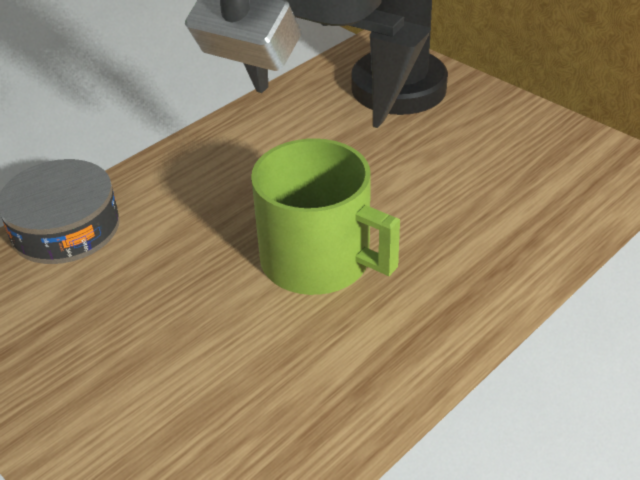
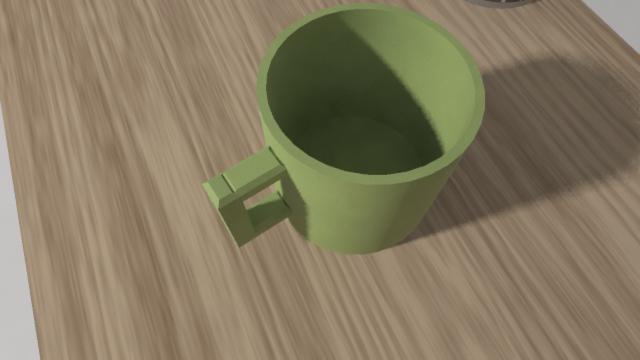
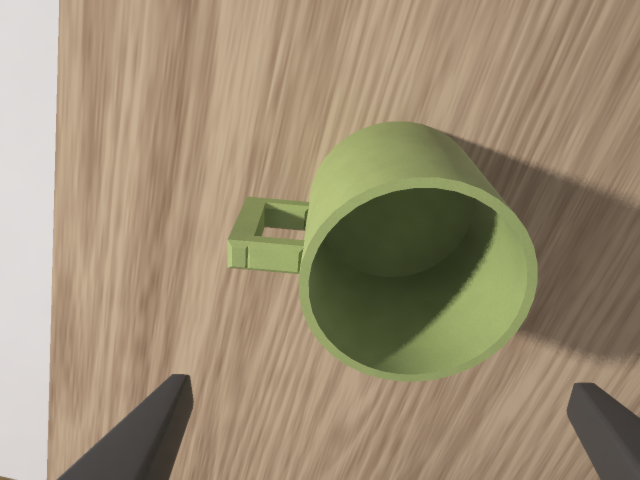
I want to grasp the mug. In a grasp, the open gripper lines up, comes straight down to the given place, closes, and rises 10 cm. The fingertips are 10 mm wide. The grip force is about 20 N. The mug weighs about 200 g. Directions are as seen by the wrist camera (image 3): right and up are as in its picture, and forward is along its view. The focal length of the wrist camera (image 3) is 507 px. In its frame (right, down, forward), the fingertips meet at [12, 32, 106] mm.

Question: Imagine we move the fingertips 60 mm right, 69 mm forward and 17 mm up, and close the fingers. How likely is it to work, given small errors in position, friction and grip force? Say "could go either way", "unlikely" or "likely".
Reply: could go either way
